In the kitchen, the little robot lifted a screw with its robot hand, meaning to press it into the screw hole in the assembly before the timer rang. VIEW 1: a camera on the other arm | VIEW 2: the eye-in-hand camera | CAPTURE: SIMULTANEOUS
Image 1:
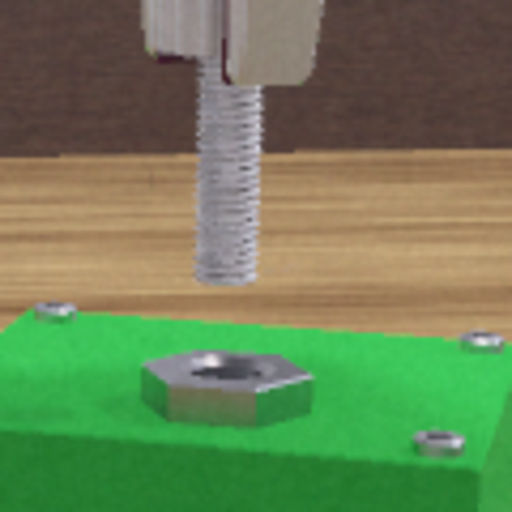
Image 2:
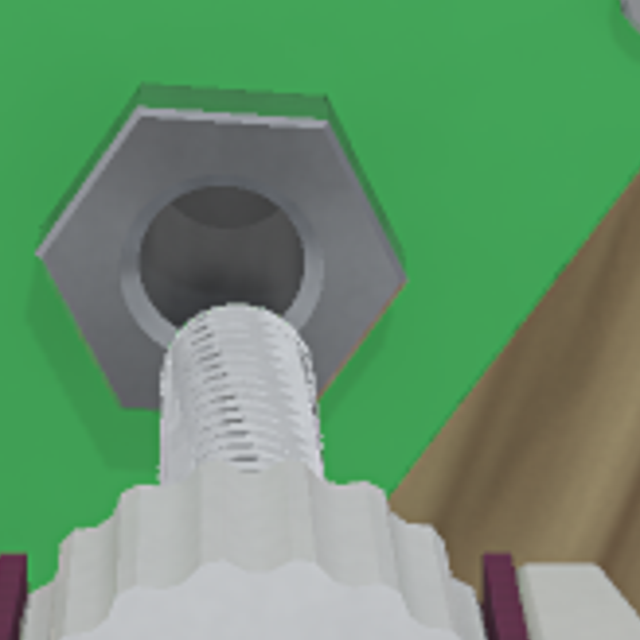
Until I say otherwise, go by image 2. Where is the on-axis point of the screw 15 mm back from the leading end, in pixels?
(243, 508)
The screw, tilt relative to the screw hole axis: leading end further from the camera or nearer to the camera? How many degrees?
1 degree nearer
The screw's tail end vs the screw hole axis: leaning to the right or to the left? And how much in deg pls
2 degrees right
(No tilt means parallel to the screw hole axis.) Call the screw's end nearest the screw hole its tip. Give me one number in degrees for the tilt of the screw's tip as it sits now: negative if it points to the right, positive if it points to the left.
+2°
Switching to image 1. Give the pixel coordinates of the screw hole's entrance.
(227, 367)
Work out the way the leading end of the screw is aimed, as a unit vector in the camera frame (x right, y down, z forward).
[0.01, 0.95, 0.32]
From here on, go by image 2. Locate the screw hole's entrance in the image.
(221, 270)
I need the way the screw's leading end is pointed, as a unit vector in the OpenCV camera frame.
[-0.04, -0.29, 0.96]
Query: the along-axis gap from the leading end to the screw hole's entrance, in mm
11.4
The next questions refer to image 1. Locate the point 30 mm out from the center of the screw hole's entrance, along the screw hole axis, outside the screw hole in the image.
(236, 125)
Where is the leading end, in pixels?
(225, 279)
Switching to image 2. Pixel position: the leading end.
(236, 370)
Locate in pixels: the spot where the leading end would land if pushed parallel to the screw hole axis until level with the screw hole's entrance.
(239, 289)
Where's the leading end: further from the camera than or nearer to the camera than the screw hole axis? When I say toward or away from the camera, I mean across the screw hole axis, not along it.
further
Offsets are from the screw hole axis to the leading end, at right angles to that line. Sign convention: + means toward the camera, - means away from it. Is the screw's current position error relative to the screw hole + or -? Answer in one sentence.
The error is -.
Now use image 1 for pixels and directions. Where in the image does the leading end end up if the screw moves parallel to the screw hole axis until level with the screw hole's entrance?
(221, 370)
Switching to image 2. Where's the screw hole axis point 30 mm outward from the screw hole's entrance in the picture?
(207, 513)
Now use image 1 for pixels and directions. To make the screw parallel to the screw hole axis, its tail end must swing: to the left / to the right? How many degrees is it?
1 degree right
